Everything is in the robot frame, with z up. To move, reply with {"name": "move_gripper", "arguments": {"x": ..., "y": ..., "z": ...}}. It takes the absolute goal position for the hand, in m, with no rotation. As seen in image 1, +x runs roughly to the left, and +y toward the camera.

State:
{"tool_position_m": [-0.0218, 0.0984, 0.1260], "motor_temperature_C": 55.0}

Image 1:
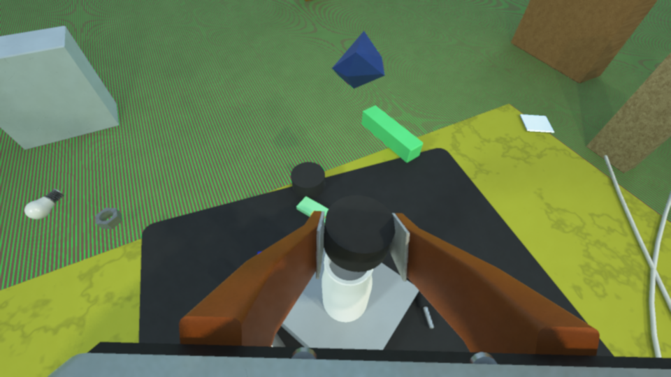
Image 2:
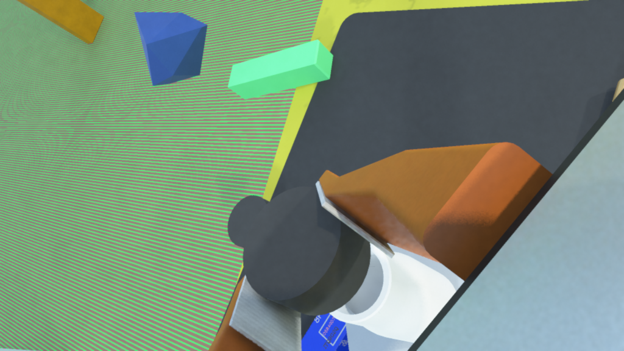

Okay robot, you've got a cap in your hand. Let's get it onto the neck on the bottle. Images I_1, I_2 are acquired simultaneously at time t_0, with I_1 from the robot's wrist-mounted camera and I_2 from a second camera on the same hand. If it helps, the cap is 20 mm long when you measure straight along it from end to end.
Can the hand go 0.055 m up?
{"name": "move_gripper", "arguments": {"x": -0.0218, "y": 0.0984, "z": 0.1810}}
